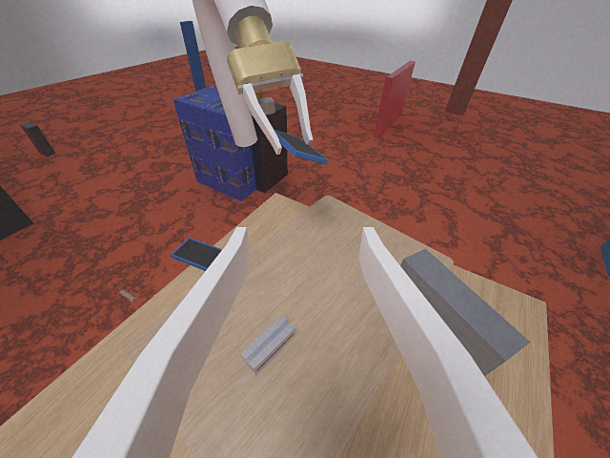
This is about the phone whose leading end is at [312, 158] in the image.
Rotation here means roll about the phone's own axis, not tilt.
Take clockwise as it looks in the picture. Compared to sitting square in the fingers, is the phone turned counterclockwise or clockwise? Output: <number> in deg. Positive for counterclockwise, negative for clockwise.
-28

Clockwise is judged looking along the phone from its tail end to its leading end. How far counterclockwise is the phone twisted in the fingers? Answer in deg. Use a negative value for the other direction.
+28

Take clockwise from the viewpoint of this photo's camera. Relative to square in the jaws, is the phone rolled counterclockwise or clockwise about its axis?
Clockwise
